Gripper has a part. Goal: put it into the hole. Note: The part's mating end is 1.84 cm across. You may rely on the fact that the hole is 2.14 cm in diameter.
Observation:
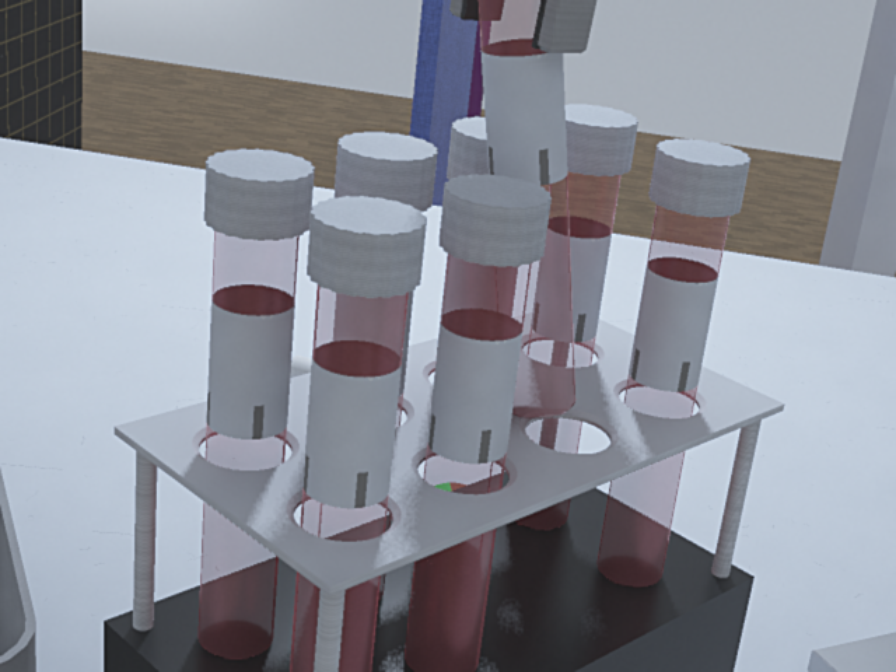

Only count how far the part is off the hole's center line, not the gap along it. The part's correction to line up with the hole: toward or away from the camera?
Toward
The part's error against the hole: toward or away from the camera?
Away
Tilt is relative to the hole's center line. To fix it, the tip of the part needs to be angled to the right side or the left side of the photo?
It needs to be angled to the left side.
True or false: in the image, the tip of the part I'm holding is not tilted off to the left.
True
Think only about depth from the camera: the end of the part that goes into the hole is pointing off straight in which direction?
Away from the camera
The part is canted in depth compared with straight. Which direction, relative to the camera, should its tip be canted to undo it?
Toward the camera
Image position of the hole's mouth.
[568, 430]
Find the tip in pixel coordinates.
[539, 404]
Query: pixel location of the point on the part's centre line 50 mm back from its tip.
[530, 215]
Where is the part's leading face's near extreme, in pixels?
[536, 419]
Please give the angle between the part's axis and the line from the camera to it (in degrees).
63°
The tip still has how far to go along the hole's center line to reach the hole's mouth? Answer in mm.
3.1 mm
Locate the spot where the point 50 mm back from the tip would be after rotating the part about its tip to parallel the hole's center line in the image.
[565, 215]
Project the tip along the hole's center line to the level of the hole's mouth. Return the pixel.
[537, 415]
